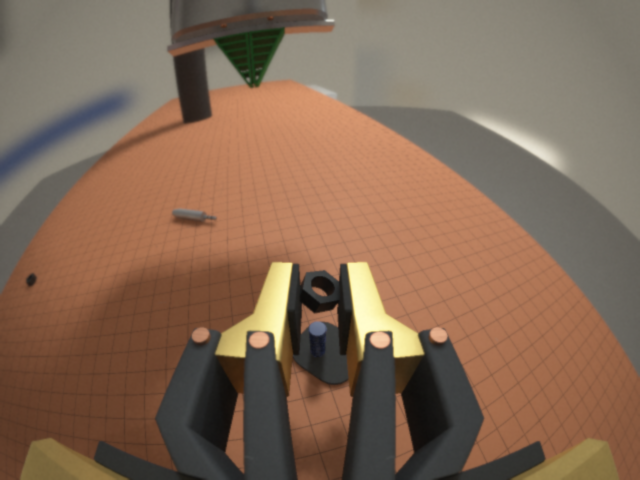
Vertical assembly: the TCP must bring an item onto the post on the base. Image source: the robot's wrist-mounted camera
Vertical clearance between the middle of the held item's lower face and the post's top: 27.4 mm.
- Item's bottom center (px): [316, 297]
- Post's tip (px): [317, 328]
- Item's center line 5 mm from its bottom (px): [321, 288]
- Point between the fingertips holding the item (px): [319, 288]
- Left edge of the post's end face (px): [308, 328]
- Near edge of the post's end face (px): [317, 335]
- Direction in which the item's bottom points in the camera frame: [-0.32, 0.71, 0.63]
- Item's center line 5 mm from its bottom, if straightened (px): [316, 288]
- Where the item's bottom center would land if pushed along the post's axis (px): [317, 333]
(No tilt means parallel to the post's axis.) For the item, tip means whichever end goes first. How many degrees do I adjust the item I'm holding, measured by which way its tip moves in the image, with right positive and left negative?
19°
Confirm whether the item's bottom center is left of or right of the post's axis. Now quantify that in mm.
0.2 mm left
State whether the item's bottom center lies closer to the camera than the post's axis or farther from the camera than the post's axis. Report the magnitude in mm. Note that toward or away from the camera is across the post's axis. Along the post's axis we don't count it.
2.8 mm closer
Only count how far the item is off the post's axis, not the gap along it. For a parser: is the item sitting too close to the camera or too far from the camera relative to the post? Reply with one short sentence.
It is too close to the camera.
